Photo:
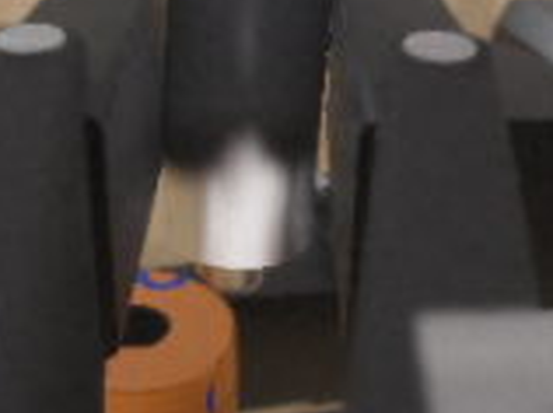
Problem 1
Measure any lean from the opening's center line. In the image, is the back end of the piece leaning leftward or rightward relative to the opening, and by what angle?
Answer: Rightward, 4°
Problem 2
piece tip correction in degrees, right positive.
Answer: 4
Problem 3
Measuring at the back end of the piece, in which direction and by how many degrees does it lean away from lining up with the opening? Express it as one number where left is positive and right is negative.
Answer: -4°
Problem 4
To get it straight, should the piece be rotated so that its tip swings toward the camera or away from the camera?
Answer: Away from the camera
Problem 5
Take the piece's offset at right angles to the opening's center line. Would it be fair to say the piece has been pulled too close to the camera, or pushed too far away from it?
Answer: pulled
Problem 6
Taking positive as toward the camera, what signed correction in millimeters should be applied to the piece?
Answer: -1.3 mm
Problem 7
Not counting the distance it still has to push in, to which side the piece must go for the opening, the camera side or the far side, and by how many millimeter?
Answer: To the far side, 1.3 mm.
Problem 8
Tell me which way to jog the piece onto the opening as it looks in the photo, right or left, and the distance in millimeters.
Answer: Left, 9.7 millimeters
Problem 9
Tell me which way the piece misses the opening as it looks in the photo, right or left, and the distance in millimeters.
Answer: Right, 9.7 millimeters
